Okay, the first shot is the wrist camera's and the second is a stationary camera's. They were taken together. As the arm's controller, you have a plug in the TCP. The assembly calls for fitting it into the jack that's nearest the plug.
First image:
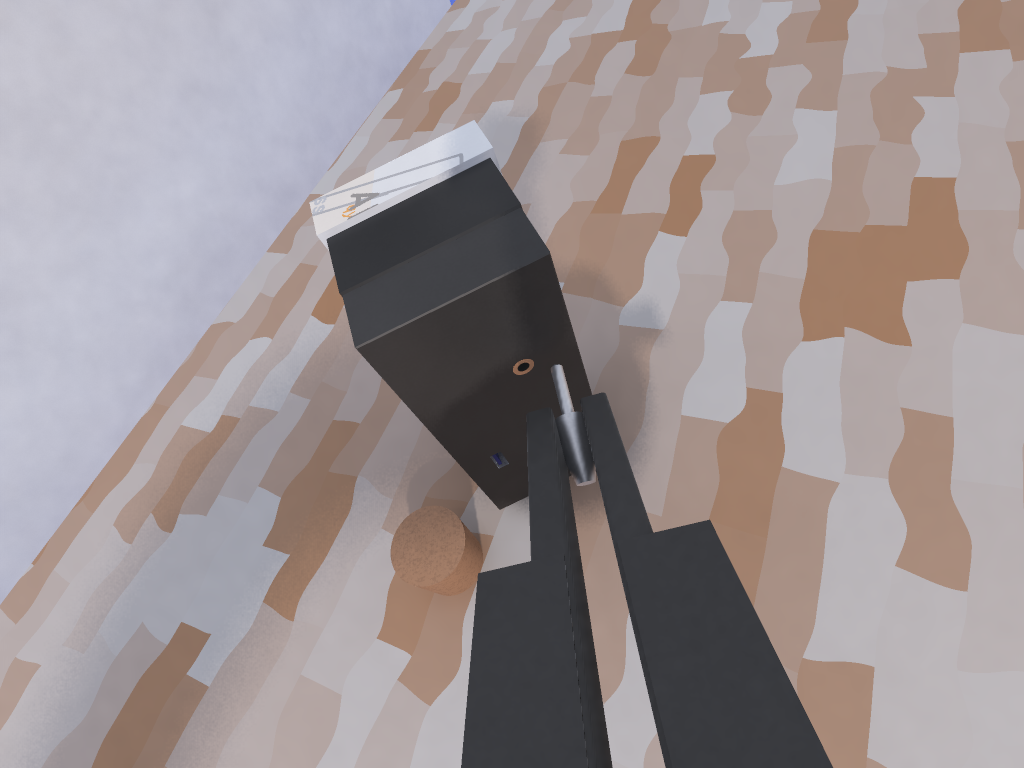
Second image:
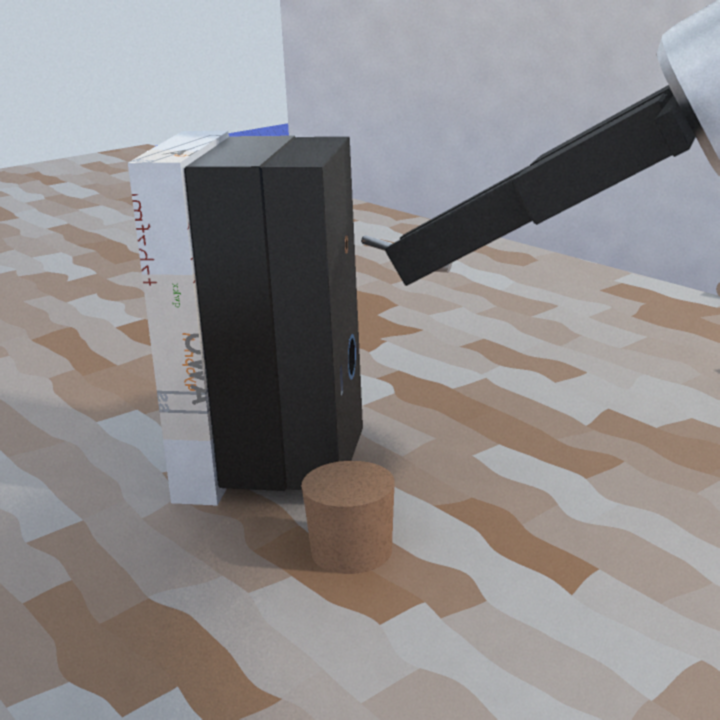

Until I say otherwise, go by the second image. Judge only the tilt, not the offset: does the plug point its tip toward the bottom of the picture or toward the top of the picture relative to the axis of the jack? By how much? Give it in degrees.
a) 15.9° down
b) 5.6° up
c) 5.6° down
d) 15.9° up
d
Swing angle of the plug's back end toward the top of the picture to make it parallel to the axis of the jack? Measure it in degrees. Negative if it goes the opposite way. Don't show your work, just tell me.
+15.9
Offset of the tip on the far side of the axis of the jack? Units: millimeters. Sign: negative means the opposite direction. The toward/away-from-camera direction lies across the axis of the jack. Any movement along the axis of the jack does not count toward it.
+9.3
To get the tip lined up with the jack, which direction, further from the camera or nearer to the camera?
nearer
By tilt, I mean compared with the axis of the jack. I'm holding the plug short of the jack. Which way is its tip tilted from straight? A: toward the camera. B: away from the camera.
B
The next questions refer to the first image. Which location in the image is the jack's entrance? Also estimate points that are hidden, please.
(523, 366)
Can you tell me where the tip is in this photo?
(555, 365)
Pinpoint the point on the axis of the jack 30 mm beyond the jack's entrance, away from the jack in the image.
(559, 438)
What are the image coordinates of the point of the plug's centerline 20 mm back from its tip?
(570, 423)
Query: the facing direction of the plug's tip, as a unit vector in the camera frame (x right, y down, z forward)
[-0.20, -0.91, 0.37]
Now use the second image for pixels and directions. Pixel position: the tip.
(362, 239)
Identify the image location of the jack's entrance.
(346, 244)
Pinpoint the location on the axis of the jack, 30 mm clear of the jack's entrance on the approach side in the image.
(419, 244)
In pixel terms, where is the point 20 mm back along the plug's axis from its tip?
(406, 252)
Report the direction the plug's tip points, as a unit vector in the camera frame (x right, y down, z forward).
[-0.91, -0.31, 0.26]
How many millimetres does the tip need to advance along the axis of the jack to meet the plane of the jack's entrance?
5.1 mm
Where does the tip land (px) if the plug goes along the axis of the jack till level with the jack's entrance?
(350, 239)
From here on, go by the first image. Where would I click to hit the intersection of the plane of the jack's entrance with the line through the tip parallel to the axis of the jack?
(549, 354)
